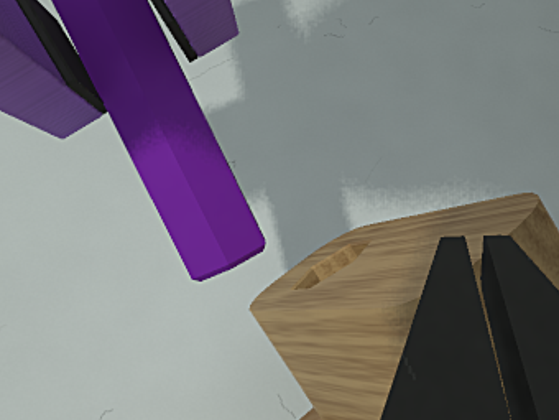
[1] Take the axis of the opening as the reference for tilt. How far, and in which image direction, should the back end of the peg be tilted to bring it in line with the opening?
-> 7° to the left
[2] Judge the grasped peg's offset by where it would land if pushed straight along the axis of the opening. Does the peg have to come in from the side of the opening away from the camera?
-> No
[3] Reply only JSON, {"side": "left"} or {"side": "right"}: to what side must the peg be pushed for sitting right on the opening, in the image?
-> {"side": "right"}
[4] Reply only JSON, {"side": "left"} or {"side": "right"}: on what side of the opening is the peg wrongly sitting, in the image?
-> {"side": "left"}
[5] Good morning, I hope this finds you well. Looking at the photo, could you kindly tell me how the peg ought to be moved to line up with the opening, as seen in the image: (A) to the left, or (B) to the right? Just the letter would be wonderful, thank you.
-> B
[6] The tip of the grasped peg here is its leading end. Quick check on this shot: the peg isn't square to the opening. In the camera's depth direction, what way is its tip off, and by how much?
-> Toward the camera, 2°
